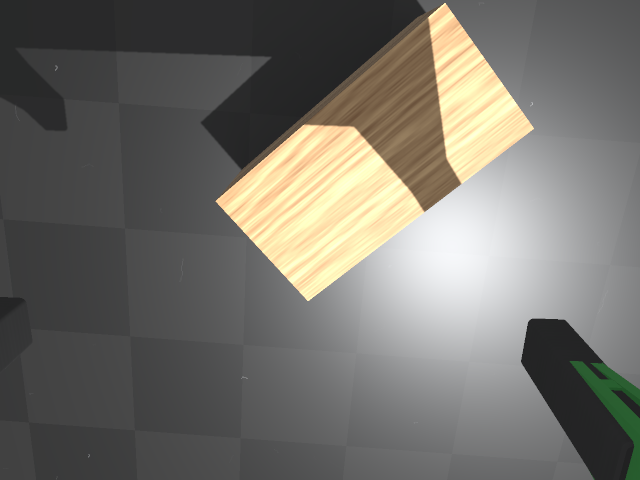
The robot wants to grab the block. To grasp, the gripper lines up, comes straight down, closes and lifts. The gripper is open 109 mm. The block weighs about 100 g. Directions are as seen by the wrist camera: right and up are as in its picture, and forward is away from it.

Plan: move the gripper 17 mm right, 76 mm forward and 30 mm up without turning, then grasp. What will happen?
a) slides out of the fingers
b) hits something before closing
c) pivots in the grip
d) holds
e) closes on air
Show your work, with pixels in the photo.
Open fingertips: (191, 206) and (489, 217)
Their height above the table: 14 mm
Way in: clear.
The fingers overlap it by 34 mm from their tips.
They meet a corner or a slope.
That's too steep for friction to hold.
Answer: a

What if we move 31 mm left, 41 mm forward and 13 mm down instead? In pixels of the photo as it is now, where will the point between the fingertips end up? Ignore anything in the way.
(183, 349)

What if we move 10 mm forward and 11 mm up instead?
(279, 279)
